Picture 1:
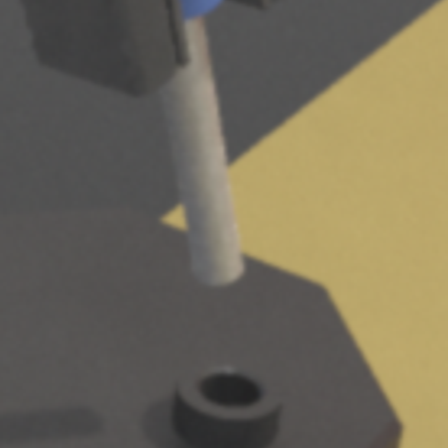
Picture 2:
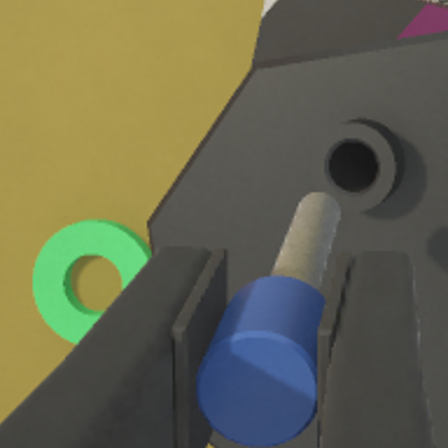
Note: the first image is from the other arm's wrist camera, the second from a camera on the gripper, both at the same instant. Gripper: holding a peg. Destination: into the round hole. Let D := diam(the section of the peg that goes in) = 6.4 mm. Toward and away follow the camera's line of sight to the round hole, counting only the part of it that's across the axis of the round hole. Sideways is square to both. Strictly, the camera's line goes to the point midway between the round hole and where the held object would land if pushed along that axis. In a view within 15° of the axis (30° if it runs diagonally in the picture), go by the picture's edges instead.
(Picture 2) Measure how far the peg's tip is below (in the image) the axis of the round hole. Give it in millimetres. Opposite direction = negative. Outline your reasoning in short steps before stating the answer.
Tip at (318, 212), round hole at (352, 167)
Gap along the axis ≈ 16.0 mm
Pushed straight in, it lands at (350, 195)
Its miss has a component of 24.4 px down in the image
Scale that way ≈ 6.21 px/mm
Offset = 24.4 / 6.21 = 3.9 mm
Answer: +3.9
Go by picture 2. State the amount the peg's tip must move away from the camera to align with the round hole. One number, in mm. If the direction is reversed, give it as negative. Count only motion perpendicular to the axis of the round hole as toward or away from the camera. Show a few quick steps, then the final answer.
Picture 2: tip at (318, 212), round hole at (352, 167)
Picture 1: tip at (218, 270), round hole at (230, 386)
Let g be the gap along the axis, d the offset away from picture 2's camera, and s the offset downward in picture 2
s ≈ 3.9 mm
In picture 2 it looks 7.2 mm out along the axis: 0.32 g + 0.95 d - 0.03 s = 7.2
In picture 1 it looks 14.7 mm out along the axis: 0.82 g + 0.57 d + 0.06 s = 14.7
Solving: g = 16.0 mm, d = 2.3 mm
Answer: -2.3
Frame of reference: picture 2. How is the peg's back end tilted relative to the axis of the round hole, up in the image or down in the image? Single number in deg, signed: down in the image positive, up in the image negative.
+14
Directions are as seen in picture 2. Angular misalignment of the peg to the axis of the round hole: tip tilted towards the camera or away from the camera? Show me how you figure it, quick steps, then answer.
Tip at (318, 212)
50 mm back along its center line: (266, 366)
If it were straight, that would be at (172, 291)
The difference has a component of 45.1 px towards the camera
At about 8.59 px/mm, that's 45.1 / 8.59 = 5.3 mm
Its back end leans asin(5.3 / 50) = 6° that way, so its tip points away from the camera
Answer: away
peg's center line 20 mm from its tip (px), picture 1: (196, 140)
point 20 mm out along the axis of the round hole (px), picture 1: (248, 259)
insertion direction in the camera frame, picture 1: [-0.11, 0.80, 0.59]
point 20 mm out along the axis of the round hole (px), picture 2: (312, 185)
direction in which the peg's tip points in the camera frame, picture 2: [-0.02, -0.20, 0.98]
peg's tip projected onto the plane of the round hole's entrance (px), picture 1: (205, 370)
